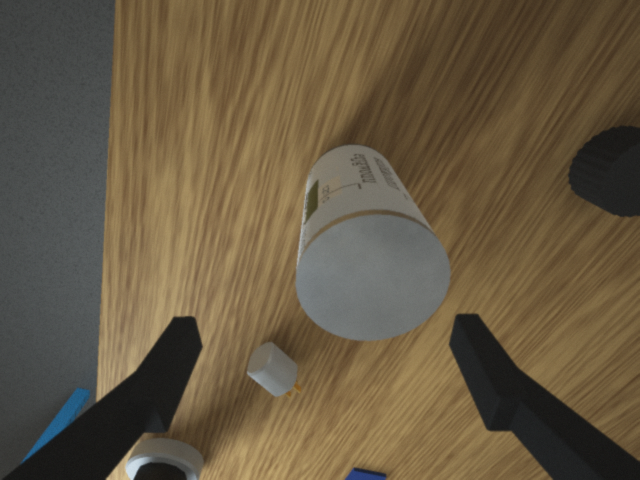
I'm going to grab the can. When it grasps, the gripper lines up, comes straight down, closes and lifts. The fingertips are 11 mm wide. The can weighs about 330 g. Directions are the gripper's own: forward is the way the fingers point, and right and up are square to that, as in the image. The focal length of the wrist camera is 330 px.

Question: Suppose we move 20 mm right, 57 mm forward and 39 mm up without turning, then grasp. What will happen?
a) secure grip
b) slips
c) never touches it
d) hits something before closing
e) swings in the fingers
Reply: c

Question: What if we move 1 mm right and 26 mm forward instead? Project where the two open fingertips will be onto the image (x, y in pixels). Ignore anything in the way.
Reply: [223, 284] and [431, 282]

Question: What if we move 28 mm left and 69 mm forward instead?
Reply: [188, 236] and [349, 234]

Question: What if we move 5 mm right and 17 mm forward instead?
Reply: [228, 298] and [449, 296]

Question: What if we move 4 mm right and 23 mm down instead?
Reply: [224, 379] and [452, 377]

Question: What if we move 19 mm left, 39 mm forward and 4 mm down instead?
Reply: [187, 275] and [375, 273]

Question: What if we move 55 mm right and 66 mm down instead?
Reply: [357, 446] and [553, 445]

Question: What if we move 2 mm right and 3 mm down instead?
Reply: [206, 338] and [455, 336]
